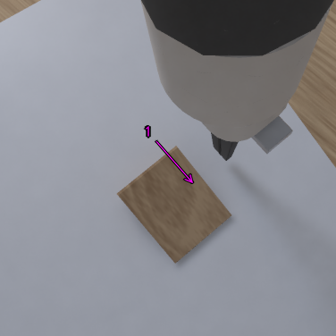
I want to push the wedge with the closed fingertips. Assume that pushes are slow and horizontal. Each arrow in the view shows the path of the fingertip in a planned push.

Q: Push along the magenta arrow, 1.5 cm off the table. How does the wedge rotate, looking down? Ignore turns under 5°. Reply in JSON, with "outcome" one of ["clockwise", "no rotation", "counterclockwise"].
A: {"outcome": "clockwise"}
